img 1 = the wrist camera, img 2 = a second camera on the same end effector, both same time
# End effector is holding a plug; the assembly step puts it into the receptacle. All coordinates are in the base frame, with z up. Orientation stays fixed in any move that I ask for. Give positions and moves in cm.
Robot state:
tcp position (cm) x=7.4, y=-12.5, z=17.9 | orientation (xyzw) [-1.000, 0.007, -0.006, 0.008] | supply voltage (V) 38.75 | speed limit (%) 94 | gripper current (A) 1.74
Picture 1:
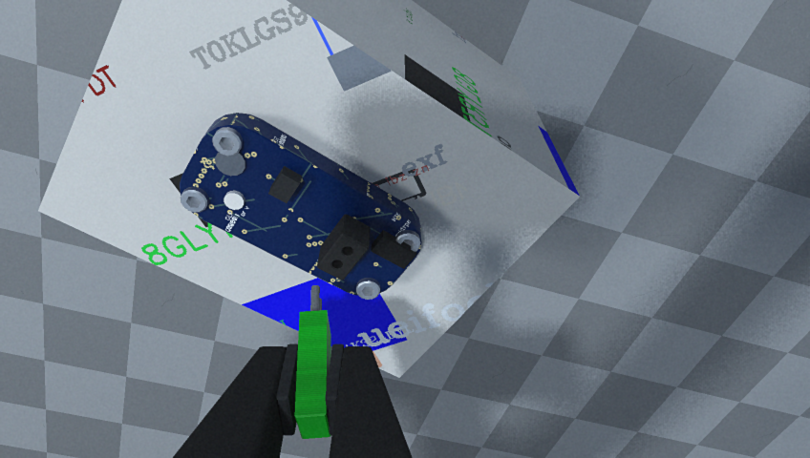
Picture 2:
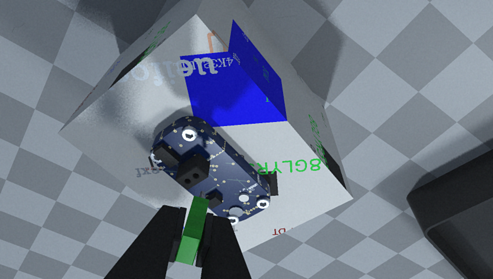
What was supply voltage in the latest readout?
38.75 V
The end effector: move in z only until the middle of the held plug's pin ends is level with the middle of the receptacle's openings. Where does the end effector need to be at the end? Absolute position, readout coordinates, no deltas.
x=7.4, y=-12.5, z=16.7
